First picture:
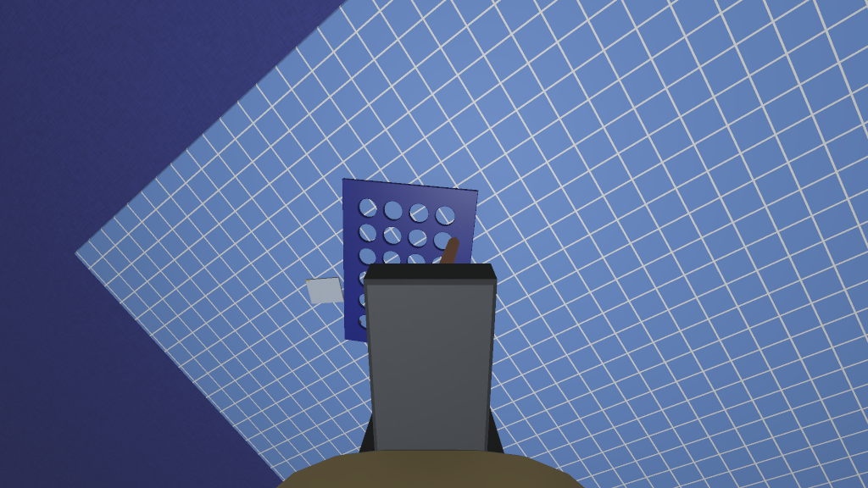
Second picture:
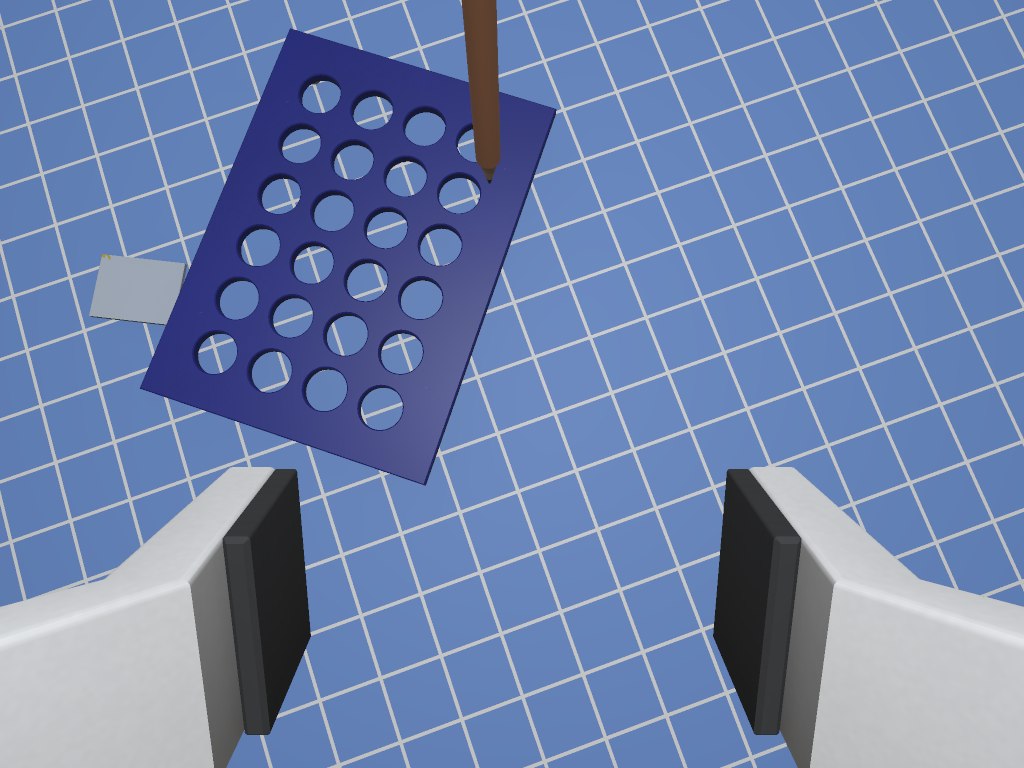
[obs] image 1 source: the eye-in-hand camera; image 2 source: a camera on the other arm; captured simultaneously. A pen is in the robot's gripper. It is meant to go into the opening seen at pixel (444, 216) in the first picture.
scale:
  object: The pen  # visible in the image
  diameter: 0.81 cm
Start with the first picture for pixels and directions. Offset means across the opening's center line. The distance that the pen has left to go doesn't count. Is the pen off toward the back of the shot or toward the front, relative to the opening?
Toward the back
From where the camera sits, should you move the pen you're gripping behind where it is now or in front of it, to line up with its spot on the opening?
In front
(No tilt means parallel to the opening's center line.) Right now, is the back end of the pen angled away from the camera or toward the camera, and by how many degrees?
Toward the camera, 3 degrees
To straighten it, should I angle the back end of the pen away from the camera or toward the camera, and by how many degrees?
Away from the camera, 3 degrees
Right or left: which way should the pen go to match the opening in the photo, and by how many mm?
Left, 13.0 mm
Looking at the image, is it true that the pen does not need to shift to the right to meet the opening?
Yes
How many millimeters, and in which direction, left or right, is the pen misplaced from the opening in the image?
13.0 mm, right
